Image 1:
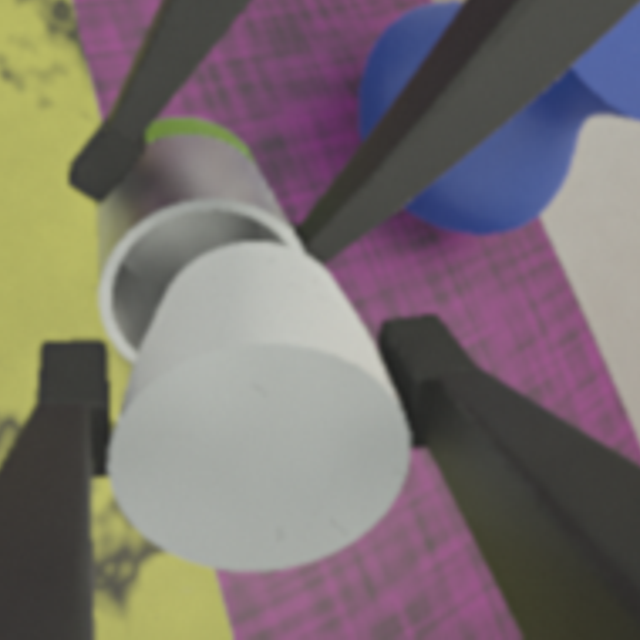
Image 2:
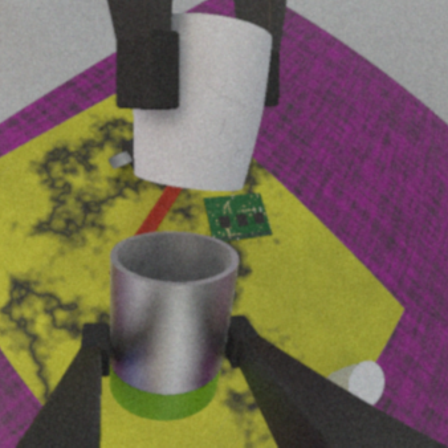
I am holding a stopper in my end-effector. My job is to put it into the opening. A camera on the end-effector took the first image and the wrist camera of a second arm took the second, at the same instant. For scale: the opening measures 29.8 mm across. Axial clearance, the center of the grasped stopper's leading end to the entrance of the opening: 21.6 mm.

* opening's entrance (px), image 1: [206, 295]
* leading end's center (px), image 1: [251, 324]
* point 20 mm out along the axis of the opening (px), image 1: [223, 358]
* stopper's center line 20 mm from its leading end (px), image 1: [256, 402]
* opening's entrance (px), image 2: [174, 254]
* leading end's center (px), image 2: [188, 179]
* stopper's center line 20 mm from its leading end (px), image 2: [199, 91]
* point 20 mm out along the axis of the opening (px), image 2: [178, 179]
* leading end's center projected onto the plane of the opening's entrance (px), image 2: [183, 266]
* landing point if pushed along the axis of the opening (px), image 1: [228, 259]

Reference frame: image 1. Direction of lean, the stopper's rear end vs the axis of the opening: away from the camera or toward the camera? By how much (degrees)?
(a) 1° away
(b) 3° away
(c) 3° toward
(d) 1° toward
c

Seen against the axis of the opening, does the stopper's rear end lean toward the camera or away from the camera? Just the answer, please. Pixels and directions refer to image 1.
toward

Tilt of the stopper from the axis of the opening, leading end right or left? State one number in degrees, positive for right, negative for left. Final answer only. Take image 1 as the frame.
7

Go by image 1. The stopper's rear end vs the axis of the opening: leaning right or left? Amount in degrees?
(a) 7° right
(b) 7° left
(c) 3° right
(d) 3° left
b

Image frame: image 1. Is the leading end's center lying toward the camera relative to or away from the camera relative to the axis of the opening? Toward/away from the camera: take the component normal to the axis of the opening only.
toward

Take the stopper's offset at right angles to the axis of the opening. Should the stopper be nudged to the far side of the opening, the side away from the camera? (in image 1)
Yes

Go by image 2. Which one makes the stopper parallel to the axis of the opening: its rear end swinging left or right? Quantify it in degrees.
left, 6°
